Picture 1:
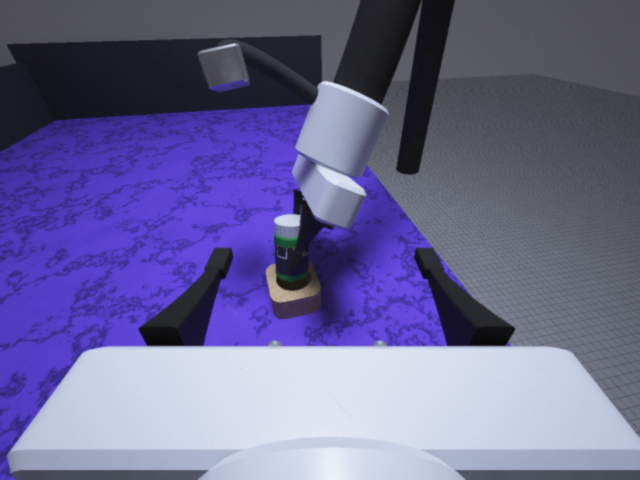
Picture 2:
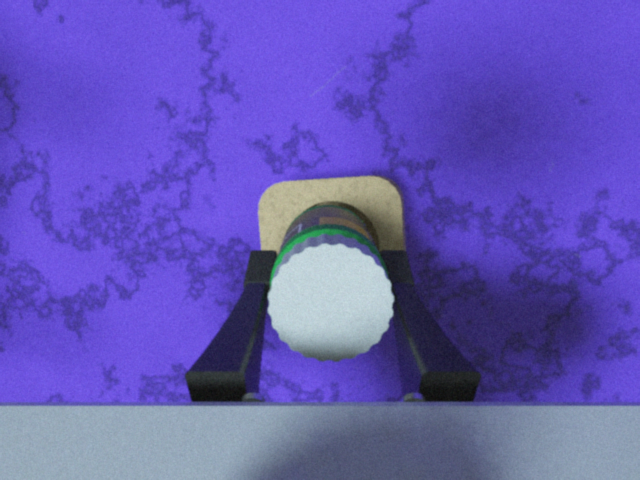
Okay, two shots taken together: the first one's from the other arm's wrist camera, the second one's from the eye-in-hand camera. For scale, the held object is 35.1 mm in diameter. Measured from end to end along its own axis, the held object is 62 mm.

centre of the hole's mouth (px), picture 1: x=293, y=277
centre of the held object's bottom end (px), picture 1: x=292, y=273
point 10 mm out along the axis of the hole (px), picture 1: x=292, y=271
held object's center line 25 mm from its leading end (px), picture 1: x=291, y=253
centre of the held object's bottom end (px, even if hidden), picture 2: x=327, y=247
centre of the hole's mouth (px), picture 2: x=332, y=247
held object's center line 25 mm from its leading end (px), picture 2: x=328, y=265
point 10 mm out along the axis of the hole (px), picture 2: x=327, y=252
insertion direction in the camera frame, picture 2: [0.21, -0.15, 0.97]
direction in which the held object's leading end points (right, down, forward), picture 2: [0.00, -0.23, 0.97]
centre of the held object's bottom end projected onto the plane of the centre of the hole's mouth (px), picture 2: x=330, y=244
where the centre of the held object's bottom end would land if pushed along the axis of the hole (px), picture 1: x=292, y=278

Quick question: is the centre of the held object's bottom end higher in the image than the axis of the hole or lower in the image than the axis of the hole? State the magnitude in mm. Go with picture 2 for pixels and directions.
1 mm higher

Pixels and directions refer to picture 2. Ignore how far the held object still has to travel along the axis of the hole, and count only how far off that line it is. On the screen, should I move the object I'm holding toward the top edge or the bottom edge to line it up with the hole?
bottom

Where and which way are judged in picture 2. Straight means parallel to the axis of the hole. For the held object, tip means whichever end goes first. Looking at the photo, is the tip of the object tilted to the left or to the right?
To the left.

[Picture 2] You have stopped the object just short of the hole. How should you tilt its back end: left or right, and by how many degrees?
Left, 12°

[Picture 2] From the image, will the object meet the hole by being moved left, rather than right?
No

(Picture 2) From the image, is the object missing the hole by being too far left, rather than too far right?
Yes

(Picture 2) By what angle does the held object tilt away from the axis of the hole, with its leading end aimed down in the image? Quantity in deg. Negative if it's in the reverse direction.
-4

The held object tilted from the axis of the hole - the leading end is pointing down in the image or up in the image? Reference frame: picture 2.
up
